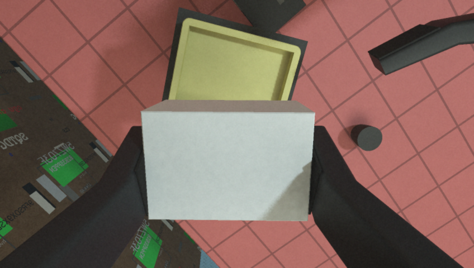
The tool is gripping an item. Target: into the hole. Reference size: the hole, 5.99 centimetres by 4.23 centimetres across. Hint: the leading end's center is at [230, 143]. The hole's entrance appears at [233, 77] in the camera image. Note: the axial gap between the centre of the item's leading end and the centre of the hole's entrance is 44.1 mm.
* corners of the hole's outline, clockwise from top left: [189, 25], [294, 52], [274, 123], [174, 101]
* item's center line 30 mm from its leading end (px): [228, 165]
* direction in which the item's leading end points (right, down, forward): [0.01, -0.23, 0.97]
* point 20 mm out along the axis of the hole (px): [235, 79]
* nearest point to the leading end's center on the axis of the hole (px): [238, 83]
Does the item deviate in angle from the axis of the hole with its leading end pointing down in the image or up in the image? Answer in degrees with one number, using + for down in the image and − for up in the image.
+1
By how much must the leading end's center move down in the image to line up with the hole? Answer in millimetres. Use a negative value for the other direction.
-26.3
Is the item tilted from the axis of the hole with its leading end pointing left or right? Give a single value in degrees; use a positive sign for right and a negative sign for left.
+4
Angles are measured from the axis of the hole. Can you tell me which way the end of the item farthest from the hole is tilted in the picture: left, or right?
Left
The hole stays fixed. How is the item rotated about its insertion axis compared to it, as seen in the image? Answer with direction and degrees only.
counterclockwise 13 degrees
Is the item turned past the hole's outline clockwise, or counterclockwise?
counterclockwise
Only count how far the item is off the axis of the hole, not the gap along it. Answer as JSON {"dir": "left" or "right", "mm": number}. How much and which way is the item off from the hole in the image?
{"dir": "left", "mm": 3.3}
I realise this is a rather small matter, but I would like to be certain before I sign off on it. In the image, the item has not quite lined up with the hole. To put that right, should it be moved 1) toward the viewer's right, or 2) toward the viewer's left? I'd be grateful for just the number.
1
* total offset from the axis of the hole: 26.5 mm
